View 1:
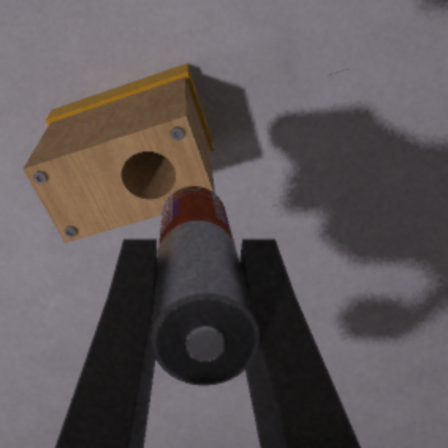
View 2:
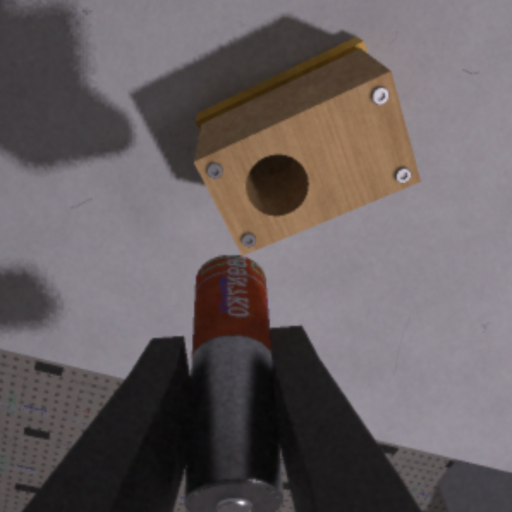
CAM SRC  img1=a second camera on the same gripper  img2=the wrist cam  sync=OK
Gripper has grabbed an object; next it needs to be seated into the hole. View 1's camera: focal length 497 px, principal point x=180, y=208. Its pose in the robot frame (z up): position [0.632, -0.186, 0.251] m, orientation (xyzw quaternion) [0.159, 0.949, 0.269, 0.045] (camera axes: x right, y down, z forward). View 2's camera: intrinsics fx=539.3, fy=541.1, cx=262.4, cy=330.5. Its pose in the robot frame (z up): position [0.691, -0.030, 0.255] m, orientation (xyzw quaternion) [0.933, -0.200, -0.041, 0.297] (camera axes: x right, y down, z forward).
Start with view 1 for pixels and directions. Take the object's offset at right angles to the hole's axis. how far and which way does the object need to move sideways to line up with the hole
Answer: 17.1 mm left
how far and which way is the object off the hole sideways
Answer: 17.1 mm right
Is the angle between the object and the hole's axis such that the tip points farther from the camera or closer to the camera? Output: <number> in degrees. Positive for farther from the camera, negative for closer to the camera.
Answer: 12
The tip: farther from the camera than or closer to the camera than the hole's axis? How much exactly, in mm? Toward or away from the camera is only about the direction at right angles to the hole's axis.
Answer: 11.2 mm closer
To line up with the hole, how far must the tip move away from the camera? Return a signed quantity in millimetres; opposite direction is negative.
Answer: 11.2
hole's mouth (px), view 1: x=148, y=176
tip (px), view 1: x=193, y=216
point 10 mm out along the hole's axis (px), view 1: x=147, y=187
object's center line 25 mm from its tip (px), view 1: x=196, y=247
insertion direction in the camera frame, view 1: [0.00, -0.52, 0.85]
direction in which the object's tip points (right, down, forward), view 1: [-0.01, -0.33, 0.94]
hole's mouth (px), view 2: x=277, y=186
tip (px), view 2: x=231, y=281
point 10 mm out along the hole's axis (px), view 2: x=279, y=196
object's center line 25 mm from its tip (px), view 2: x=231, y=344
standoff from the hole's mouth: 47.7 mm
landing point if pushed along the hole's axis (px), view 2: x=231, y=217
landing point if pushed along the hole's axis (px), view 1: x=190, y=153
